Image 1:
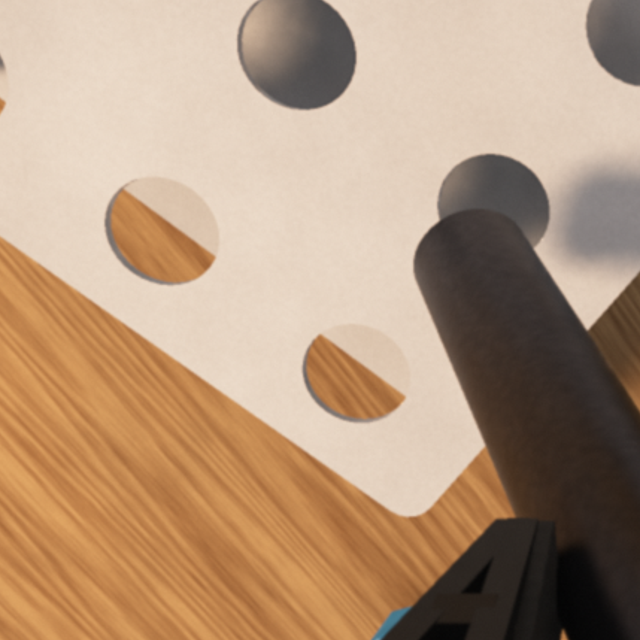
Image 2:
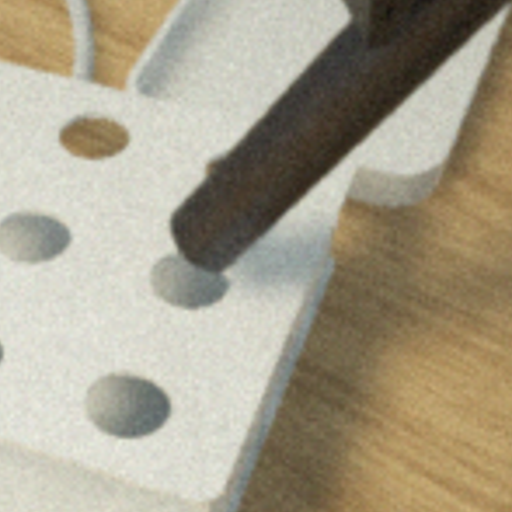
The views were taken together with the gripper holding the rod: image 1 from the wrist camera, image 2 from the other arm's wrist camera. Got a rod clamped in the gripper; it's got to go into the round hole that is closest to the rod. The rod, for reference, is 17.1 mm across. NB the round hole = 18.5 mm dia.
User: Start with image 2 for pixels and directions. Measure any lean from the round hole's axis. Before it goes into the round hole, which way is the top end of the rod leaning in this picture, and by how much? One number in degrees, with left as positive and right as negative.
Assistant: -30°
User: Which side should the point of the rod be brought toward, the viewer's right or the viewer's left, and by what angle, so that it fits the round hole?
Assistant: The viewer's right, 30°
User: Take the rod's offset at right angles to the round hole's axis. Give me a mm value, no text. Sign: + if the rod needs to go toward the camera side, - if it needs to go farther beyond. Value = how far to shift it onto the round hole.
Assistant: -3.8
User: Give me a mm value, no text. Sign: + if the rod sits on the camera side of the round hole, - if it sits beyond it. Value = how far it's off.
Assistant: 3.8
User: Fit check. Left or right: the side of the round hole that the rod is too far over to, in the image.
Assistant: Right
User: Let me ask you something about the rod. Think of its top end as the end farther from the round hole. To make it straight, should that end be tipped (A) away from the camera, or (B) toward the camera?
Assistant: A
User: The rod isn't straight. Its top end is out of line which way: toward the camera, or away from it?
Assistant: toward
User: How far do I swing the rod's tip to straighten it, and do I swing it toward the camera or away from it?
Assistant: 2°, toward the camera
